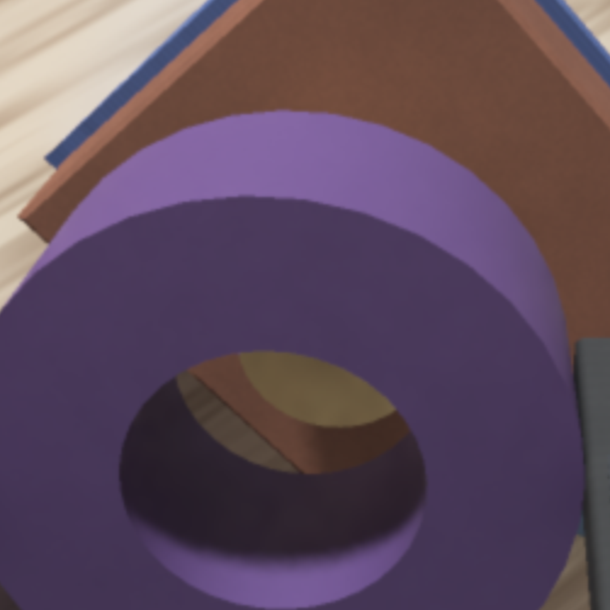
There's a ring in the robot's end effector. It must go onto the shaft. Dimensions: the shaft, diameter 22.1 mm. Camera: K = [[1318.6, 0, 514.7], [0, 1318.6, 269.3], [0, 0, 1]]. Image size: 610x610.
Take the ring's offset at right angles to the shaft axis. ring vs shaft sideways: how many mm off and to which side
2.5 mm, left

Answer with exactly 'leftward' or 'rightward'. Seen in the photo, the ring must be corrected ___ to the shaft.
rightward

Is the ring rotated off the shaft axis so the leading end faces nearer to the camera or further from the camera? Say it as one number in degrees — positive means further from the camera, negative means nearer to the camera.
-1

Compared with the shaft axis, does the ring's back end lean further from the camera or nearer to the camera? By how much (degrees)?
1° further

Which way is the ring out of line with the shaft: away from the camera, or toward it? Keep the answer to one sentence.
It is out of line toward the camera.

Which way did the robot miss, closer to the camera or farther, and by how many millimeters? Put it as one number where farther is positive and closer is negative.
-11.0 mm
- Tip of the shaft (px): (334, 343)
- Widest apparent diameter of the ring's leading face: 534 px
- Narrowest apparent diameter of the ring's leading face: 464 px
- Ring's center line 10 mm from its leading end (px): (290, 420)
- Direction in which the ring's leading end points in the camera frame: [-0.03, -0.41, 0.91]
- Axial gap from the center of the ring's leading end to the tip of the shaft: 26.3 mm
